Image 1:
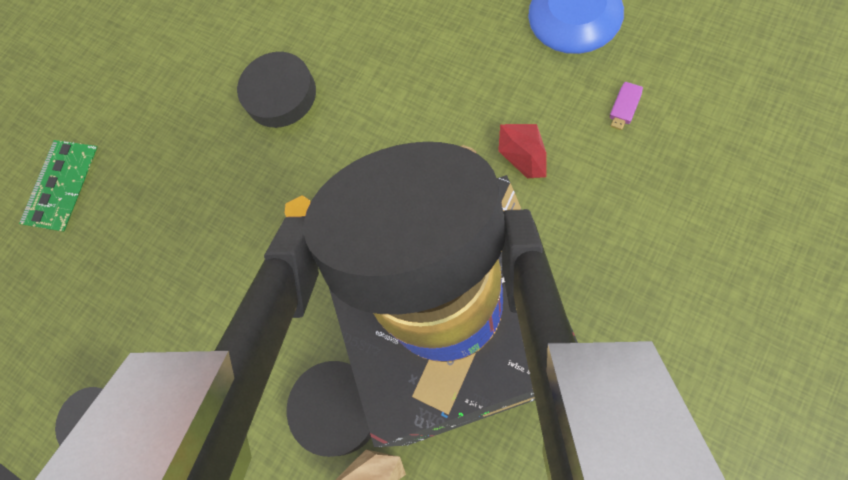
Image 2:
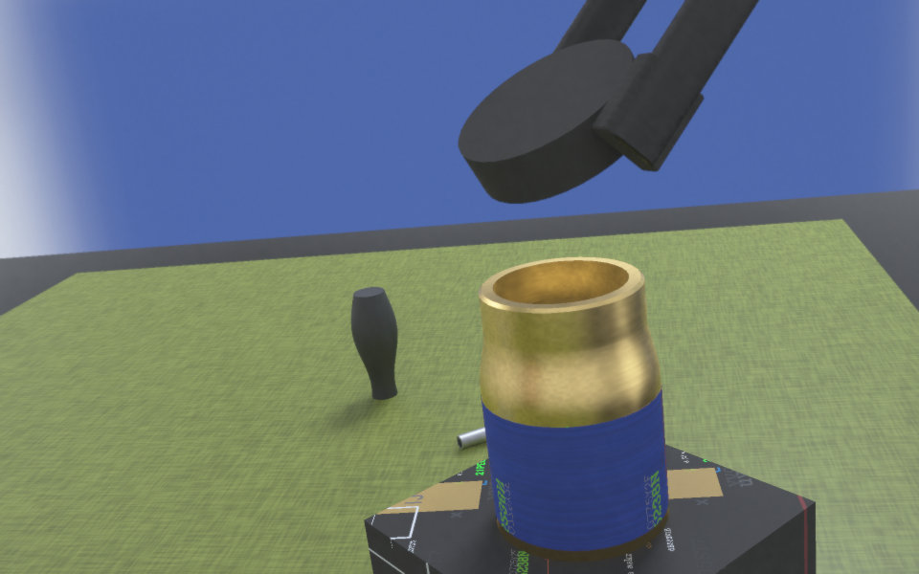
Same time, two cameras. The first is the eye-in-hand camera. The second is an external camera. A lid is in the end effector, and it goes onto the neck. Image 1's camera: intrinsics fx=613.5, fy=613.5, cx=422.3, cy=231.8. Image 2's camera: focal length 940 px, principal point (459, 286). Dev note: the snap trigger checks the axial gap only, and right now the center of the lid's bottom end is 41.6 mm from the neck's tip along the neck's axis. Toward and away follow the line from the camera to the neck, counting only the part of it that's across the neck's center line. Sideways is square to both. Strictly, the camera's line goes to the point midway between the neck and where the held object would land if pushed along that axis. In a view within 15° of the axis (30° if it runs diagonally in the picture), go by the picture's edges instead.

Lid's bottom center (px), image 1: (412, 240)
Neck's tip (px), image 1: (422, 256)
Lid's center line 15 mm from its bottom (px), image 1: (399, 203)
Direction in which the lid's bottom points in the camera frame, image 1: [0.22, 0.72, 0.66]
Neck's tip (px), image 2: (560, 280)
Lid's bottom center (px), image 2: (566, 141)
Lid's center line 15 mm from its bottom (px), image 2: (543, 100)
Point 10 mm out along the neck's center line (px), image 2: (557, 249)
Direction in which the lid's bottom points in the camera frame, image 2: [0.51, 0.70, 0.50]
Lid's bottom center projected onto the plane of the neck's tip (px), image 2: (577, 273)
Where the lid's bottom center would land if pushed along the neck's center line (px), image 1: (429, 276)
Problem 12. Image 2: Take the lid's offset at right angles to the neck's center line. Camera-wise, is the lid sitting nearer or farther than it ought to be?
farther
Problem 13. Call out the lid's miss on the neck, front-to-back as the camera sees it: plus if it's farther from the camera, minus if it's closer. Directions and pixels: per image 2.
+5.4 mm
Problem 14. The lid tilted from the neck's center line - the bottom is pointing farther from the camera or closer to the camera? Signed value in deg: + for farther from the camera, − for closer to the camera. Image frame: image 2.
+18.3
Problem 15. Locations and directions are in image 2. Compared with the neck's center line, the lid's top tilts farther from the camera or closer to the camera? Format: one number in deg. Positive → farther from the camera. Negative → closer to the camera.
-18.3
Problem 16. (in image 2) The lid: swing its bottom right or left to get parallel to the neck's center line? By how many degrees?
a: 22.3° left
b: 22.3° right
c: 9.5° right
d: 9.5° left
a
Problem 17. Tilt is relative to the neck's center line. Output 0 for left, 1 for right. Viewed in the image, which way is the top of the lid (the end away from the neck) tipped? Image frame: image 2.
0
